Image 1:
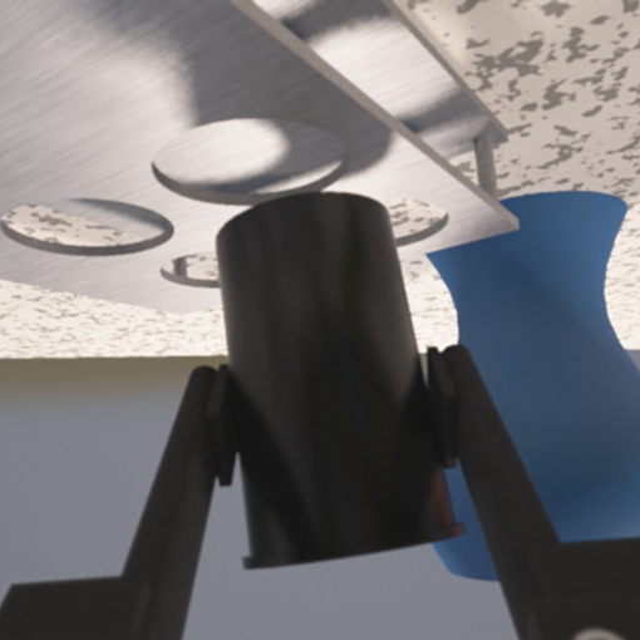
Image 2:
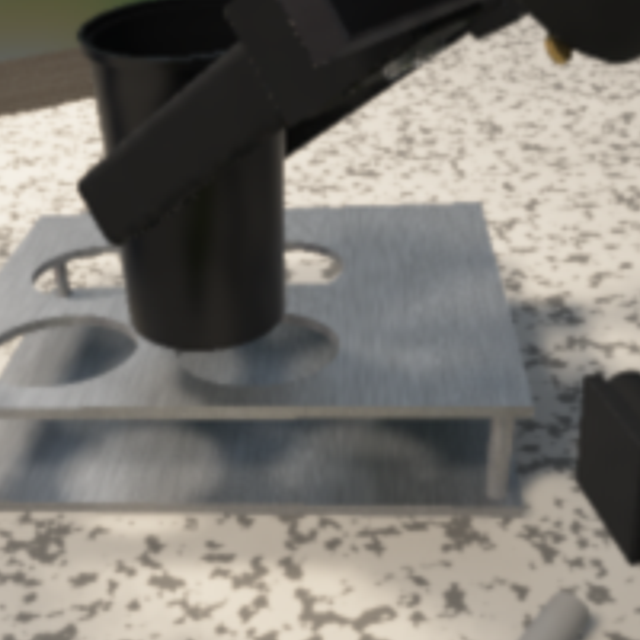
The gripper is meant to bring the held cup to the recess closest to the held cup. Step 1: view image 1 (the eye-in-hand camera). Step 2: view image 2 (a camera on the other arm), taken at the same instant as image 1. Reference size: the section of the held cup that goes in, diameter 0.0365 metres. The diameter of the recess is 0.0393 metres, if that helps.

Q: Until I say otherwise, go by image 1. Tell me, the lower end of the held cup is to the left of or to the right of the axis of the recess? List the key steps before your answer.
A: Tip at [303, 233], recess at [252, 168]
Gap along the axis ≈ 11.7 mm
Pushed straight in, it lands at [298, 179]
Its miss has a component of 45.4 px to the right
Scale that way ≈ 4.9 px/mm
Offset = 45.4 / 4.9 = 9.3 mm
Answer: Right
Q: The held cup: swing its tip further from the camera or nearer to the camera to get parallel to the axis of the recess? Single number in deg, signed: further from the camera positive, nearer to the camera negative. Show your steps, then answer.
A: If it were straight, the held cup would be seen about 71° from end-on
It's seen about 67° from end-on
Its tail end leans 71 - 67 = 4° nearer to the camera, so its tip points further from the camera
Answer: -4
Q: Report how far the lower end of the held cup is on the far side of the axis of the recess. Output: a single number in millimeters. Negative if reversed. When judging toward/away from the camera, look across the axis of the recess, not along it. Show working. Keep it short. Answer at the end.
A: Image 1: tip at [303, 233], recess at [252, 168]
Image 2: tip at [207, 309], recess at [257, 346]
Let g be the gap along the axis, d the offset away from image 1's camera, and s the offset to the right in image 1
s ≈ 9.3 mm
In image 1 it looks 13.3 mm out along the axis: 0.91 g + 0.41 d - 0.01 s = 13.3
In image 2 it looks -11.2 mm across the axis (right is positive): -0.75 d - 0.66 s = -11.2
Solving: g = 11.7 mm, d = 6.7 mm
Answer: 6.7
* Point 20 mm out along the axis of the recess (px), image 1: [259, 266]
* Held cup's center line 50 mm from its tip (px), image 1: [342, 473]
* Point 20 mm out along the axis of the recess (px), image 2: [253, 268]
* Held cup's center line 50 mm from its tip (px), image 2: [190, 97]
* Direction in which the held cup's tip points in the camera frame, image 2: [0.07, 0.79, 0.61]
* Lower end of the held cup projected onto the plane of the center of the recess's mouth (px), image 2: [211, 354]
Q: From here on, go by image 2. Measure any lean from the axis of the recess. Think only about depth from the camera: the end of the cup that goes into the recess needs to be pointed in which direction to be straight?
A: Toward the camera
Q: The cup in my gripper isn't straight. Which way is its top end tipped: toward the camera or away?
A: Toward the camera.
